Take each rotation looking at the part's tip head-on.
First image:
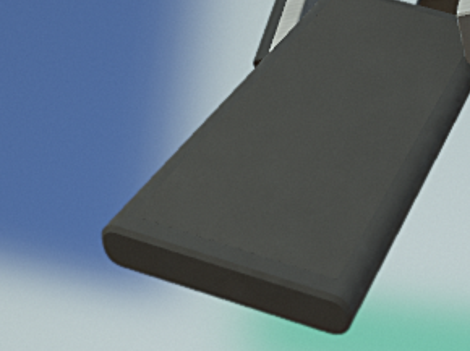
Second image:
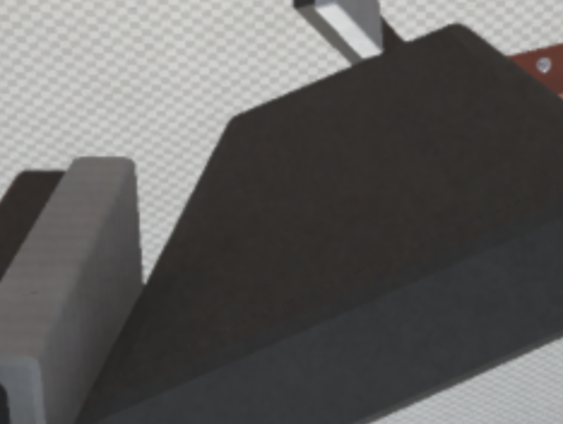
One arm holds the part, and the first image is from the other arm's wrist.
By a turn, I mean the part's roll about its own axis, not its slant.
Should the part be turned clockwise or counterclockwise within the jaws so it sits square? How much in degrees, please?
counterclockwise, 23°
